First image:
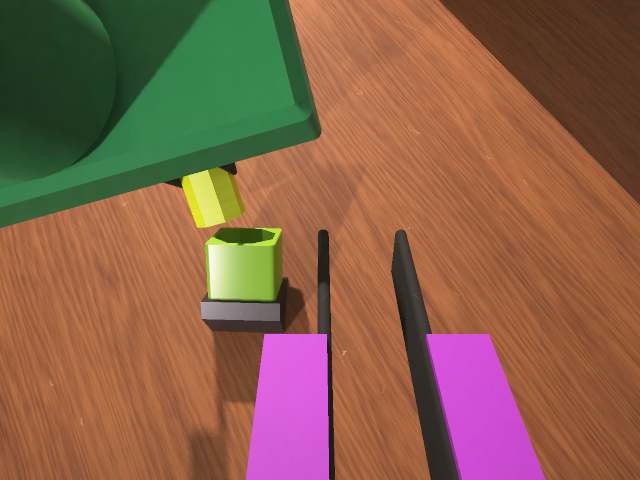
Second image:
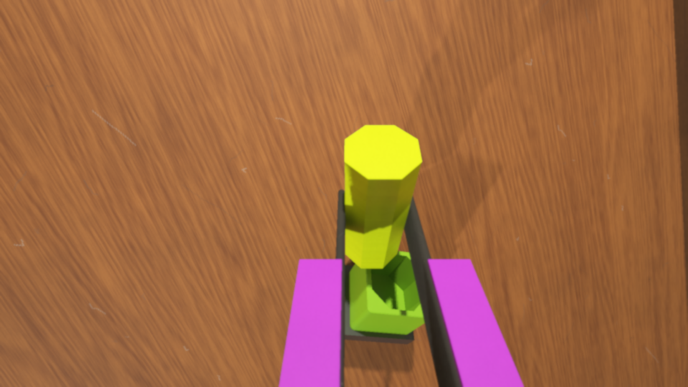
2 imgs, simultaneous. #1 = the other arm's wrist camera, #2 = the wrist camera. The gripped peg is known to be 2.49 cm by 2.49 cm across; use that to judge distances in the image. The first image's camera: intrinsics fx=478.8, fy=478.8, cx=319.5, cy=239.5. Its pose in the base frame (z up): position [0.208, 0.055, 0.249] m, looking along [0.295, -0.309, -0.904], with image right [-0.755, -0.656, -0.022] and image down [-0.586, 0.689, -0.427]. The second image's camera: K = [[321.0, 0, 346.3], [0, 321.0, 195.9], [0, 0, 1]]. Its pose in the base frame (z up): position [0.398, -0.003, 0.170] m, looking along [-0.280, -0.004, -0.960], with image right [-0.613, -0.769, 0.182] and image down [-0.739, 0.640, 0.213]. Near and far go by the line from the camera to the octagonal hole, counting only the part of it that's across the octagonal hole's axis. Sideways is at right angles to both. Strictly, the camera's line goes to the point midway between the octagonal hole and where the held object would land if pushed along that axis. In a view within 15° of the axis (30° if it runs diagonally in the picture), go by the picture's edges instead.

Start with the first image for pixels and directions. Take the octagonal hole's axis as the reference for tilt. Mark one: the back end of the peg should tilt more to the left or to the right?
right
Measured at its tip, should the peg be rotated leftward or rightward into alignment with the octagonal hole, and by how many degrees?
Leftward, 16°
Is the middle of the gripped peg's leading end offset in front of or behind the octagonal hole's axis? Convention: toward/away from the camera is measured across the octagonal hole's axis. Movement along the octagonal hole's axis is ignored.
Behind
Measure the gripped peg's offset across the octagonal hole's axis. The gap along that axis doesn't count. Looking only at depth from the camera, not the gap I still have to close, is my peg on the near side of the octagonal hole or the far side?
It's on the far side.
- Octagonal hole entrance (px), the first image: (245, 235)
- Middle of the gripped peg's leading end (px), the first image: (221, 218)
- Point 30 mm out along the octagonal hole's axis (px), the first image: (244, 176)
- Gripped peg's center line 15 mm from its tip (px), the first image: (212, 192)
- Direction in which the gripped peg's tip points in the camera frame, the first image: [0.27, 0.93, 0.26]
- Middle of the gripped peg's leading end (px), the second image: (370, 244)
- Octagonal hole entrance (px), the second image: (398, 280)
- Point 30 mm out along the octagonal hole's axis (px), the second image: (427, 252)
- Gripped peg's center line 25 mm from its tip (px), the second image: (374, 216)
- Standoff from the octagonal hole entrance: 5.0 mm
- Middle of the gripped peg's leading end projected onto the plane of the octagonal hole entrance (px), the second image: (367, 249)
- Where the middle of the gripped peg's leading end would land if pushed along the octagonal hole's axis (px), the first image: (222, 228)
